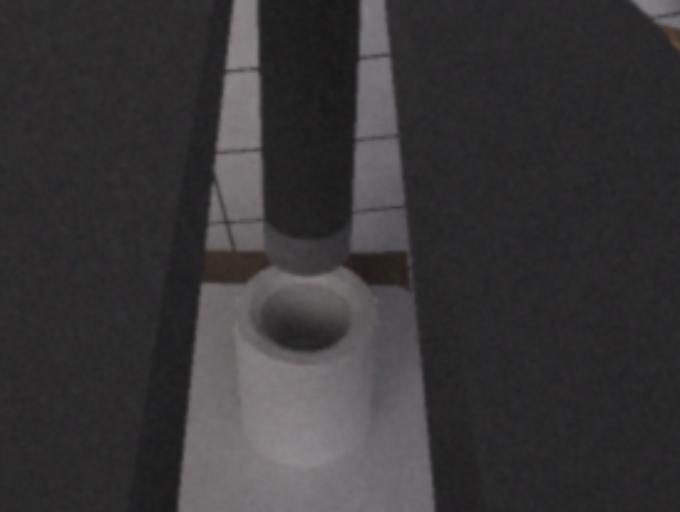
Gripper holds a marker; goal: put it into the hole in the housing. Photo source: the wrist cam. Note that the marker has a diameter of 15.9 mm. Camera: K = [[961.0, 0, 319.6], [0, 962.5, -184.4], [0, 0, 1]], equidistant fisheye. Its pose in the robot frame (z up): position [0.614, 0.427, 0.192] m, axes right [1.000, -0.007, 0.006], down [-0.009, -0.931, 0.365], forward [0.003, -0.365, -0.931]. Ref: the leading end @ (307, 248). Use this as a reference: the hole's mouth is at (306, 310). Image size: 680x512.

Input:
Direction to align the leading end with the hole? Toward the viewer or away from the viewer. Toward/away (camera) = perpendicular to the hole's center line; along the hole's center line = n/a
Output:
Toward

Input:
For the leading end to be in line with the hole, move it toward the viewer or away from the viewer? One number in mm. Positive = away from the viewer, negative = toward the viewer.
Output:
-5

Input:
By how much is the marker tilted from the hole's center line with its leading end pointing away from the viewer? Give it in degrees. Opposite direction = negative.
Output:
0

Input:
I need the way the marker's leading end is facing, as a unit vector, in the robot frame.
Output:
[-0.02, -1.00, 0.00]

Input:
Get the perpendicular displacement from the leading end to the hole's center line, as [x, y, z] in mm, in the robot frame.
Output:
[-0.2, 0.0, 5.3]

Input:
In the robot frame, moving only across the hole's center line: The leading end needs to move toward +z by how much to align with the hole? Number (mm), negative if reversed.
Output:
5

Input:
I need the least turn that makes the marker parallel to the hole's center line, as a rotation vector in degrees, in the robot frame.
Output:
[0, 0, 0]
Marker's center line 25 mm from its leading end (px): (308, 148)
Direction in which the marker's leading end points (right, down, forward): [-0.01, 0.93, 0.37]
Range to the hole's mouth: 18.7 cm
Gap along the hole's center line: 12 mm
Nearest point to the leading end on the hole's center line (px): (306, 269)
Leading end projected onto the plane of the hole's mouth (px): (307, 289)
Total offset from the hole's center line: 5 mm
